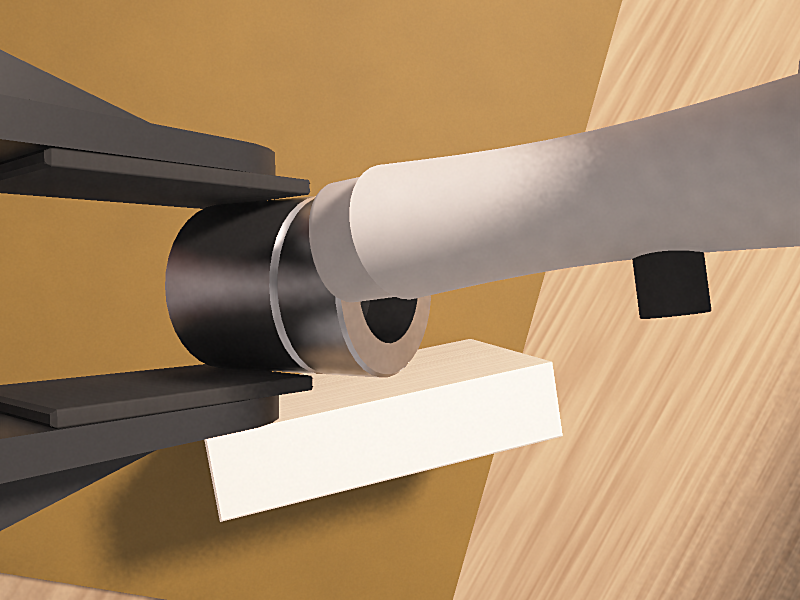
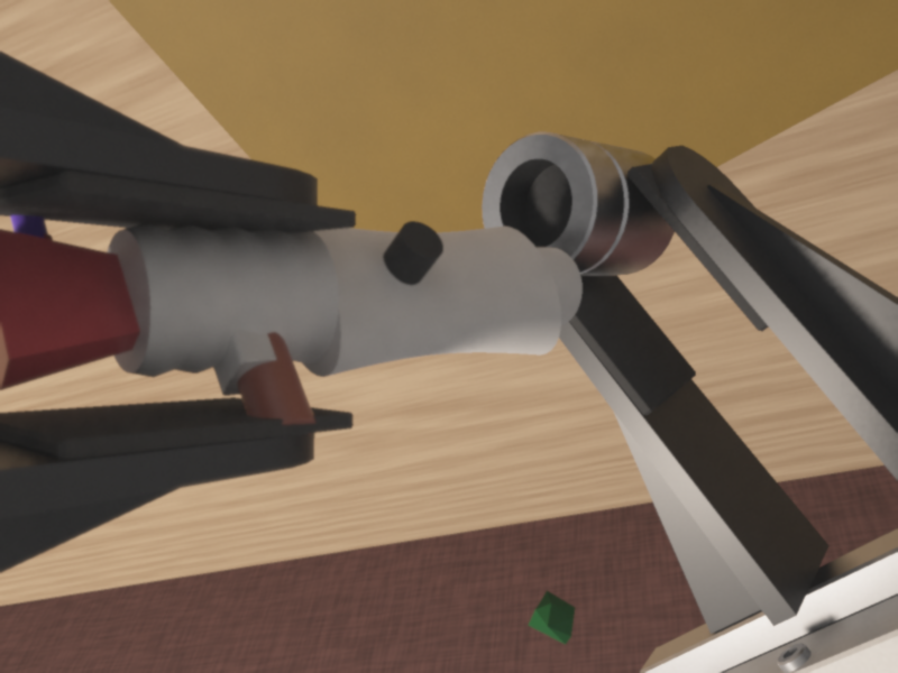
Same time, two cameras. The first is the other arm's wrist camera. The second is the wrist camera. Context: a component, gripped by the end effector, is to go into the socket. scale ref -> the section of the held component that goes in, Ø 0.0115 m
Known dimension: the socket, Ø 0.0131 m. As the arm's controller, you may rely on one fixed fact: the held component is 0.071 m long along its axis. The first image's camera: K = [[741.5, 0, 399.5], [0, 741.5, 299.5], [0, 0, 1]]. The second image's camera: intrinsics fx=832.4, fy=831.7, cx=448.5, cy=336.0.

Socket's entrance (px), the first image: [390, 284]
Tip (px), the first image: [339, 243]
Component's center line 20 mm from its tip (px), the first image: [545, 207]
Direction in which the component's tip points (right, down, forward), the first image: [-0.90, 0.12, 0.42]
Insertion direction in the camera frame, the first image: [-0.87, 0.00, 0.49]
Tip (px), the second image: [552, 288]
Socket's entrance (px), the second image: [534, 204]
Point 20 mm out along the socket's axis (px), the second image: [440, 195]
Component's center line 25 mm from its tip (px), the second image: [410, 292]
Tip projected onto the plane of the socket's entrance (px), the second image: [559, 288]
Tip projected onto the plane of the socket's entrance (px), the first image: [326, 244]
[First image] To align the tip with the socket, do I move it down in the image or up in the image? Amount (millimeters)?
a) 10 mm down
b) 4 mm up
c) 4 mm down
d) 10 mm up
c
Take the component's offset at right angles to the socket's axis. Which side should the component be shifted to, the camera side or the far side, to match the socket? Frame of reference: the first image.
The far side, 12 mm.
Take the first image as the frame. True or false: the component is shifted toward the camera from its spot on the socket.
True
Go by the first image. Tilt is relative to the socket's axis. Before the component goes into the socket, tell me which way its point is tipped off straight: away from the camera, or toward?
Toward
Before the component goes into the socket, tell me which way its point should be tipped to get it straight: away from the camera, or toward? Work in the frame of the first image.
Away
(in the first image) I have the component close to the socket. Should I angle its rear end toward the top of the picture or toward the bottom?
Bottom
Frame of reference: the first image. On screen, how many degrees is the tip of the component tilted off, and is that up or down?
6.6°, down
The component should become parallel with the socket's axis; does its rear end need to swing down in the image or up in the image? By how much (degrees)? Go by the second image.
0.8 degrees up
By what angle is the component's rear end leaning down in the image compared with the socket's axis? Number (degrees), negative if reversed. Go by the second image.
0.8
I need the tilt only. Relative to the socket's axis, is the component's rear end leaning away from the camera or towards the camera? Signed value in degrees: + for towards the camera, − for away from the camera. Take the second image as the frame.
-8.2
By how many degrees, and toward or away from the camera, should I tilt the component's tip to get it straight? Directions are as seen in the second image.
8.2 degrees, away from the camera.
